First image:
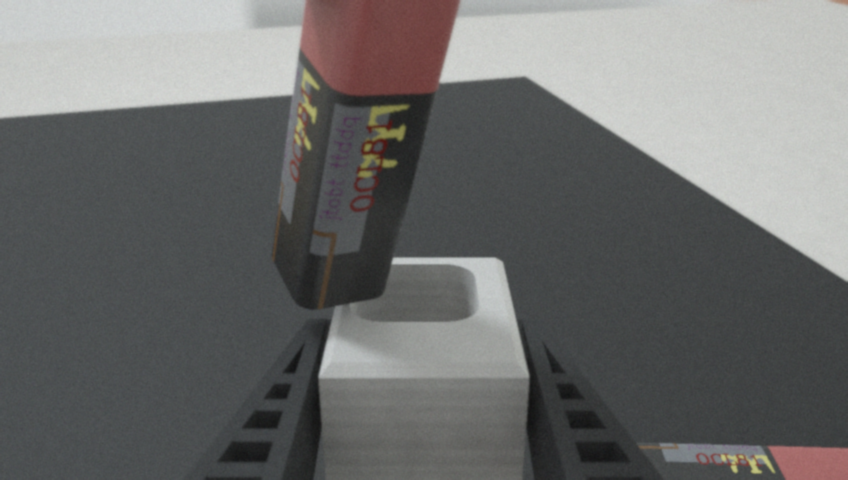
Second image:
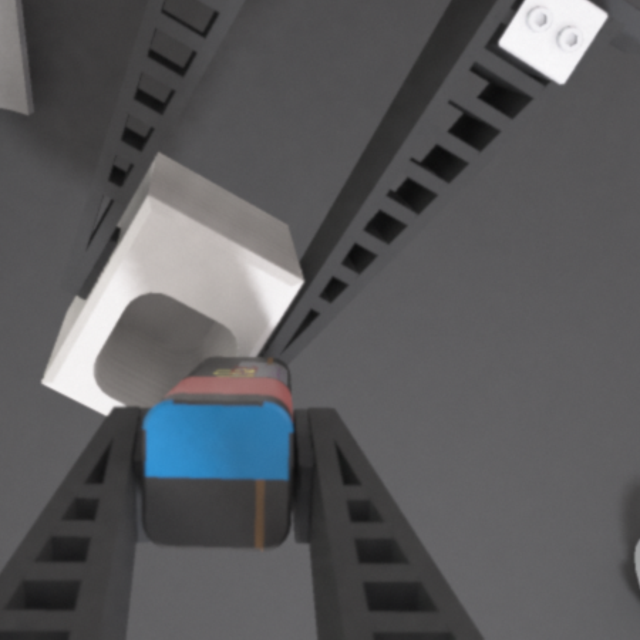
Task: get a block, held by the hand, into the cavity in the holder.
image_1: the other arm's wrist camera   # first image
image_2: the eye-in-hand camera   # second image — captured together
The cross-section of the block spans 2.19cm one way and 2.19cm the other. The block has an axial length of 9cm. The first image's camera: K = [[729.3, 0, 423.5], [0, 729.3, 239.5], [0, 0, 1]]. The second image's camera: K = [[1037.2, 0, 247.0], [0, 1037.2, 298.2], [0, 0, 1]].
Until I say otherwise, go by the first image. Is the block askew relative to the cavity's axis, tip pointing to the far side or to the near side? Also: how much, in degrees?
Far side, 15 degrees

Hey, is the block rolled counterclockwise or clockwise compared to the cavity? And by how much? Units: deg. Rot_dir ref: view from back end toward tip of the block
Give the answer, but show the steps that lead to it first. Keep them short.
Across its tip, its midline runs from [284, 280] to [368, 267]
Matched to the cavity, that would run from [282, 265] to [372, 282]
So it's rolled about 30° counterclockwise
Answer: Counterclockwise, 30 degrees

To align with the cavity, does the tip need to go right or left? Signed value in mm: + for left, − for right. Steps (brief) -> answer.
Tip at [327, 273], cavity at [415, 290]
Gap along the axis ≈ 5.0 mm
Pushed straight in, it lands at [329, 293]
Its miss has a component of 86.0 px left
Scale that way ≈ 4.33 px/mm
Offset = 86.0 / 4.33 = 19.9 mm
Answer: -19.9

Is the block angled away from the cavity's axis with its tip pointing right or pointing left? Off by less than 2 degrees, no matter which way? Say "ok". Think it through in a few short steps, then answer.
Tip at [327, 273]
50 mm back along its center line: [366, 74]
If it were straight, that would be at [314, 49]
The difference has a component of 53.1 px right
At about 5.19 px/mm, that's 53.1 / 5.19 = 10.2 mm
Its back end leans asin(10.2 / 50) = 12° that way, so its tip points left
Answer: Left
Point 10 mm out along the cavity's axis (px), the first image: [414, 251]
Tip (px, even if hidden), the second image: [243, 404]
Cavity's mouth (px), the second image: [165, 361]
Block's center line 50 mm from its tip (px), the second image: [231, 436]
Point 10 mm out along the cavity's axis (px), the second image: [164, 378]
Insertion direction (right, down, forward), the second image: [-0.04, -0.33, 0.94]
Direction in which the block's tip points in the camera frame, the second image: [0.04, -0.02, 1.00]
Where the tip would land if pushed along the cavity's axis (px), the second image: [242, 395]
